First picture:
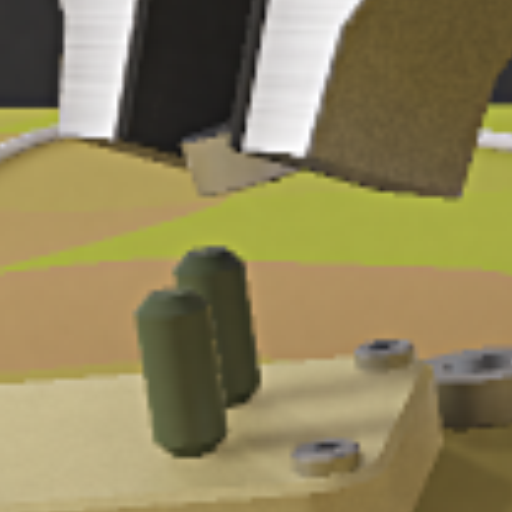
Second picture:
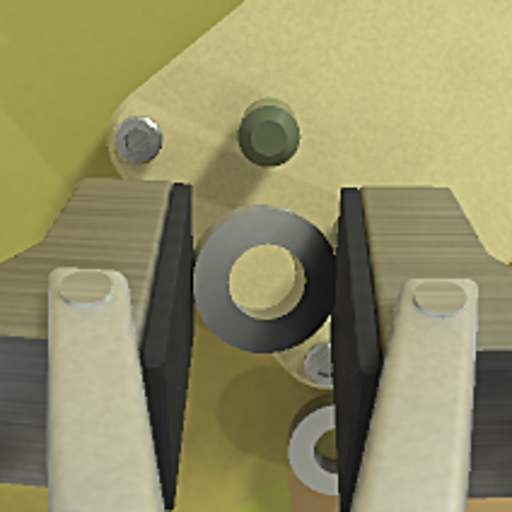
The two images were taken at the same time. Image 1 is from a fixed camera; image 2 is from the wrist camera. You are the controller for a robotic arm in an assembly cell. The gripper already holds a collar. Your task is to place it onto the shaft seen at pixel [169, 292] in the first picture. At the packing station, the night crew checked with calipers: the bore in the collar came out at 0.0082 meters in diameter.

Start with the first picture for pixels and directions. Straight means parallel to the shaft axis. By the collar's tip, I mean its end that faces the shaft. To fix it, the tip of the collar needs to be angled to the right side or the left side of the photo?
It needs to be angled to the left side.
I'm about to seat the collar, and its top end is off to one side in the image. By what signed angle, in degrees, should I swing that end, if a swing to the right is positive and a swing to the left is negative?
10°
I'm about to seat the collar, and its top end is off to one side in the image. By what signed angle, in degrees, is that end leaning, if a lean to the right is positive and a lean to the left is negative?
-10°
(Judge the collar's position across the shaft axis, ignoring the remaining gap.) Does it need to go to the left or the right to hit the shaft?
left
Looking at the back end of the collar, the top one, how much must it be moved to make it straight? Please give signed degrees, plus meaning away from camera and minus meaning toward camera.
-4°
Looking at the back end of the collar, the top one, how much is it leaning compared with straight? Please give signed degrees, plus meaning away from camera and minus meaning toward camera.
+4°
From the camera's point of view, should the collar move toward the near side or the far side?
Toward the near side.
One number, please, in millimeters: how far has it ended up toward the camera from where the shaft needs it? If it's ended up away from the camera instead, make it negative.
-8 mm
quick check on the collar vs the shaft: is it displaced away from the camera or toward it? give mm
away from the camera, 8 mm
